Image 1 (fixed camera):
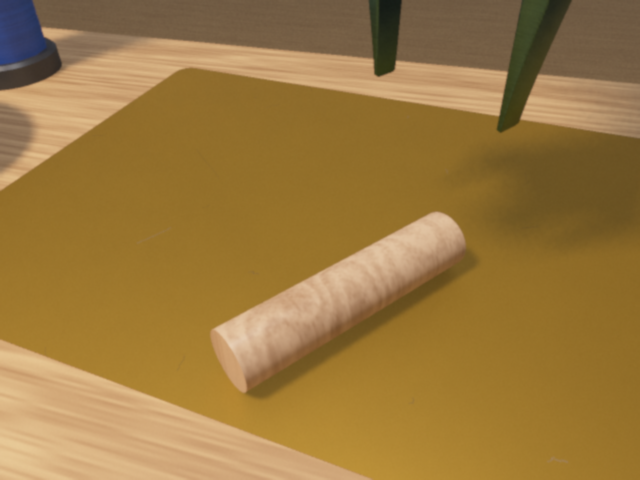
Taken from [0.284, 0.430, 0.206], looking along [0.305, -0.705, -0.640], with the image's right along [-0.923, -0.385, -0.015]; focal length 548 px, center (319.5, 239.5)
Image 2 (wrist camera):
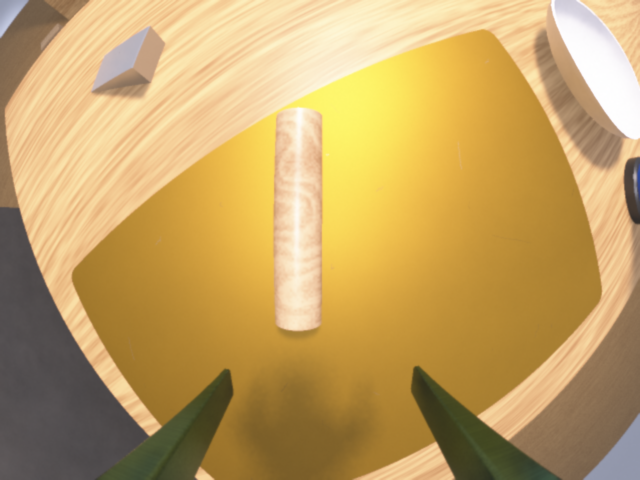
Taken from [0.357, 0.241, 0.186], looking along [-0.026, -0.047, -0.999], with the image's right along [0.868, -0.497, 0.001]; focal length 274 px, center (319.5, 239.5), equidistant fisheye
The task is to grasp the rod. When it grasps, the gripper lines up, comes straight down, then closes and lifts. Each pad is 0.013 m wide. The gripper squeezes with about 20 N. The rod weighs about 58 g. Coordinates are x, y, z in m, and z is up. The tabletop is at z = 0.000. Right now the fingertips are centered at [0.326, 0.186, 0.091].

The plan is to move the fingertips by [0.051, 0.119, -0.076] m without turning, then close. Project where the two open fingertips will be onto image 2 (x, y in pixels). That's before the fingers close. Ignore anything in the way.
[242, 128] and [354, 124]

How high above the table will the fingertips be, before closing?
0.015 m

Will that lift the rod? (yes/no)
yes
